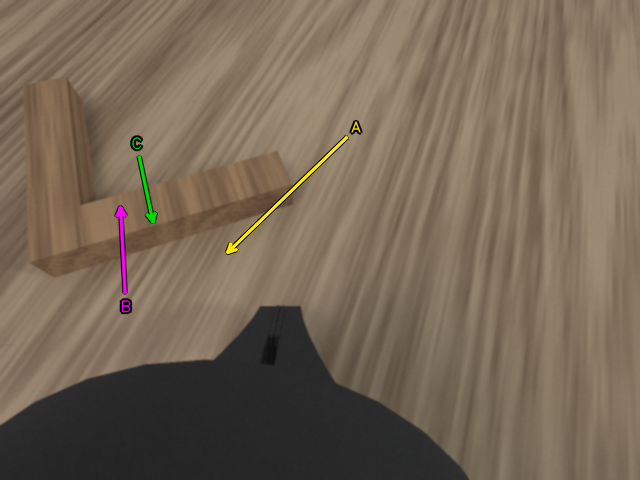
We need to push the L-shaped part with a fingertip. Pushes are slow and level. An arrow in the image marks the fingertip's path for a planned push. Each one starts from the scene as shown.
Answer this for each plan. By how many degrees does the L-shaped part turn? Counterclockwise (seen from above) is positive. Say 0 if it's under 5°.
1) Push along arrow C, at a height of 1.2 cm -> -15
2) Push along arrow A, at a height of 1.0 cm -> -26
